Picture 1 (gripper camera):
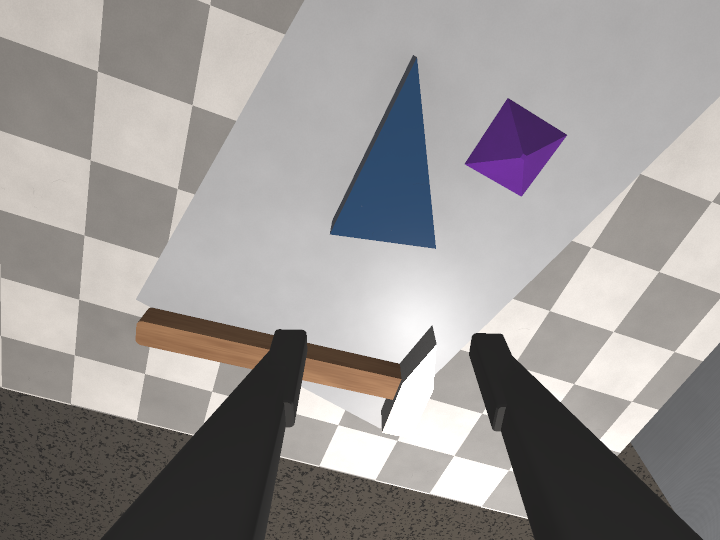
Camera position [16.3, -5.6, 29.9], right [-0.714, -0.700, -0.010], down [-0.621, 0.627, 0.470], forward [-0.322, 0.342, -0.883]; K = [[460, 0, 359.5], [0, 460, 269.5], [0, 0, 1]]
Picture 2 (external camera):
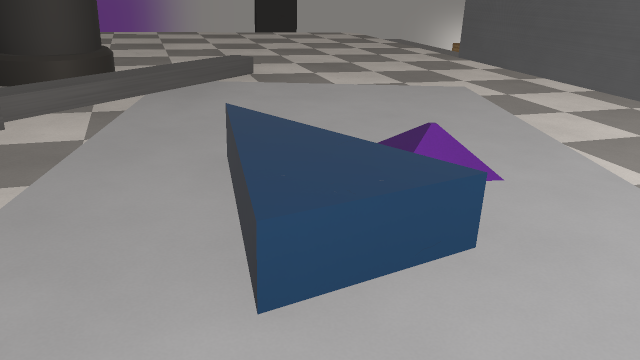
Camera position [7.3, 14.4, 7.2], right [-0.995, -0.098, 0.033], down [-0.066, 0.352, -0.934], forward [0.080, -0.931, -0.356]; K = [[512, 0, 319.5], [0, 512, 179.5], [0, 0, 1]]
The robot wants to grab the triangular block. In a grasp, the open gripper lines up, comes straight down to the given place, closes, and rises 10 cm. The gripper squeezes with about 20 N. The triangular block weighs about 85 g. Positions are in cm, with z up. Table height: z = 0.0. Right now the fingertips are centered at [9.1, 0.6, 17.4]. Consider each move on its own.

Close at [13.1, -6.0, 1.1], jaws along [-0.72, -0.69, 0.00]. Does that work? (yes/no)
yes

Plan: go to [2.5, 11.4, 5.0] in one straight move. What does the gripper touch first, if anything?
Nothing

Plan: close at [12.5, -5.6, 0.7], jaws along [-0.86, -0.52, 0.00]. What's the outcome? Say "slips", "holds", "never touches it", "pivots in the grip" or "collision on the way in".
holds

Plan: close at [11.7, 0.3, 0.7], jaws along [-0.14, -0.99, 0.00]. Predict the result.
A finger hits the triangular block on the way in.

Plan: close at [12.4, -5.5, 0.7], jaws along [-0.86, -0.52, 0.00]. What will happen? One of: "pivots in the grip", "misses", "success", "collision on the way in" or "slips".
success

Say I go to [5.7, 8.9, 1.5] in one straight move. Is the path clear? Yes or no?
Yes

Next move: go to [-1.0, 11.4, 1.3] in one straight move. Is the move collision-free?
No.

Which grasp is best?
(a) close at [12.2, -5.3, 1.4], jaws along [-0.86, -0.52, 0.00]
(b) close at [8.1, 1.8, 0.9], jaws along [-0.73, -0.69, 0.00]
(a)

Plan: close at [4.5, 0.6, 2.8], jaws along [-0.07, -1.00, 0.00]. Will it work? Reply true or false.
false

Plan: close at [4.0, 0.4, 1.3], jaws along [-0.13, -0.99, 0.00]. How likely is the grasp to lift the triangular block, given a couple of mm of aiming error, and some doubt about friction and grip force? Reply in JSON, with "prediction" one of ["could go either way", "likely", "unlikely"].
{"prediction": "could go either way"}

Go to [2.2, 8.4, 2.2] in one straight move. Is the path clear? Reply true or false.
true

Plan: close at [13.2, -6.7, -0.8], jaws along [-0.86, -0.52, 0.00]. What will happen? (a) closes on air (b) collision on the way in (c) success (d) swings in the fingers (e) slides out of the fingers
b
